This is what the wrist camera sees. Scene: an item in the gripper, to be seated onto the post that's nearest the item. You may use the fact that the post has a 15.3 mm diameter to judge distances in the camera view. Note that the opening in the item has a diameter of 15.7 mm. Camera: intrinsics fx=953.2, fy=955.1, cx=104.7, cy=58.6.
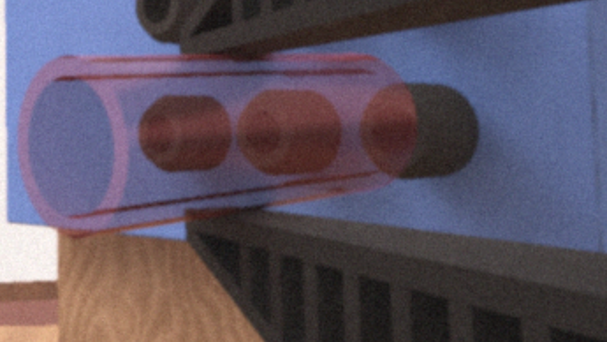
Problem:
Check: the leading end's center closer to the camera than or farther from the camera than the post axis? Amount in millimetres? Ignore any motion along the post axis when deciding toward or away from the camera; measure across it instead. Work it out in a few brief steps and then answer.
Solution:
Leading end at [357, 122], post at [392, 131]
Gap along the axis ≈ 11.8 mm
Pushed straight on, it lands at [400, 121]
Its miss has a component of 7.5 px closer to the camera
Scale that way ≈ 5.82 px/mm
Offset = 7.5 / 5.82 = 1.3 mm
Answer: 1.3 mm closer
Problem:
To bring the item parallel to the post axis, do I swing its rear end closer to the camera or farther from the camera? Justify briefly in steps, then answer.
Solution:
Leading end at [357, 122]
50 mm back along its center line: [88, 145]
If it were straight, that would be at [102, 125]
The difference has a component of 14.9 px farther from the camera
At about 5.97 px/mm, that's 14.9 / 5.97 = 2.5 mm
Its rear end leans asin(2.5 / 50) = 3° that way, so its leading end points closer to the camera
Answer: closer
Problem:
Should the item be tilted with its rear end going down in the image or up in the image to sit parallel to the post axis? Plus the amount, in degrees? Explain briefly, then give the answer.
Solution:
Leading end at [357, 122]
50 mm back along its center line: [88, 145]
If it were straight, that would be at [102, 125]
The difference has a component of 19.9 px down in the image
At about 9.04 px/mm, that's 19.9 / 9.04 = 2.2 mm
Its rear end leans asin(2.2 / 50) = 3° that way, so its leading end points up in the image
Answer: 3° up
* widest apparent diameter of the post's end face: 77 px
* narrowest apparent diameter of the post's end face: 68 px
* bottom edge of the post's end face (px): [394, 170]
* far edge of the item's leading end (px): [302, 123]
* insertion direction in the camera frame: [0.74, 0.04, 0.67]
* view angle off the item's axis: 36°
